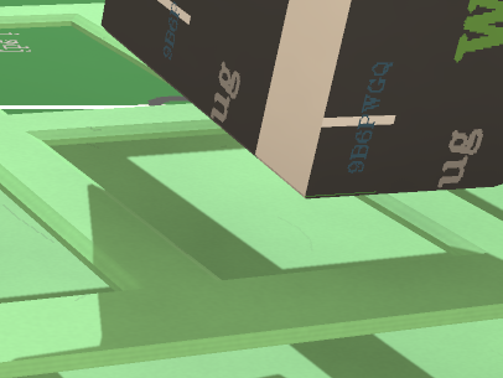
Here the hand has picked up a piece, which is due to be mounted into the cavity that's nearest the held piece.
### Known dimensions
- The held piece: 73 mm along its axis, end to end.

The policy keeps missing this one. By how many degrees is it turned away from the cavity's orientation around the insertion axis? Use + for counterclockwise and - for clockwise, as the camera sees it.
4°
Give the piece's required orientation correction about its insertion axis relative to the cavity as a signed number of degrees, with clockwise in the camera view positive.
4°
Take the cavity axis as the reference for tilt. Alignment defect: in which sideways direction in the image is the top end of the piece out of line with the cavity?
Right
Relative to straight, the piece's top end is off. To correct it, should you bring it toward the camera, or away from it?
away
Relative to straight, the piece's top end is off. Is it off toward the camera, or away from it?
toward
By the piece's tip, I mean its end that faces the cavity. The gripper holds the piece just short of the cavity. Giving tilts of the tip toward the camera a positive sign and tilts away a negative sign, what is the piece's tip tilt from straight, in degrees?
-6°
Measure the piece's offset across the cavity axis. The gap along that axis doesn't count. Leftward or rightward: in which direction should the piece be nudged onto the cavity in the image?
Leftward
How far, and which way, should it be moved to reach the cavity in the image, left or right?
6.1 mm left
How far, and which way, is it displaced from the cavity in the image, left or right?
6.1 mm right
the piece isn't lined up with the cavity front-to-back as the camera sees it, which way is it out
back, away from the camera
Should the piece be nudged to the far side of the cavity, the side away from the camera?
No
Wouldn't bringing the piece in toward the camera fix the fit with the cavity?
Yes
